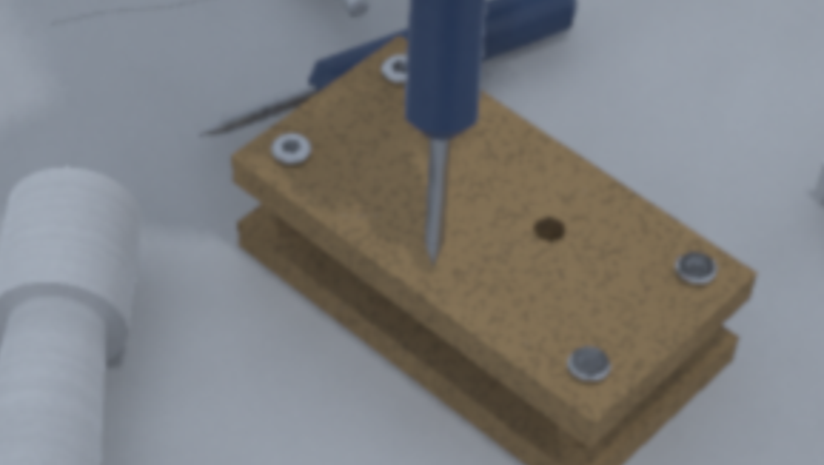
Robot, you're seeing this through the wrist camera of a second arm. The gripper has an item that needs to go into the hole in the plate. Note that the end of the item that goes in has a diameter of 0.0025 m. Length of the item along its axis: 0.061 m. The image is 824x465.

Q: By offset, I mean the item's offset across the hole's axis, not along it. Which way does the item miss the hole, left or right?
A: left
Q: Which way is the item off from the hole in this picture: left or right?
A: left
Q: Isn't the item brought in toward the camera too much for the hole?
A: Yes
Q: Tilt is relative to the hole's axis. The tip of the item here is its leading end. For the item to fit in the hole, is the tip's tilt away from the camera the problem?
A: No
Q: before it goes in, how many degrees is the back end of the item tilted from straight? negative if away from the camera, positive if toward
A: -18°
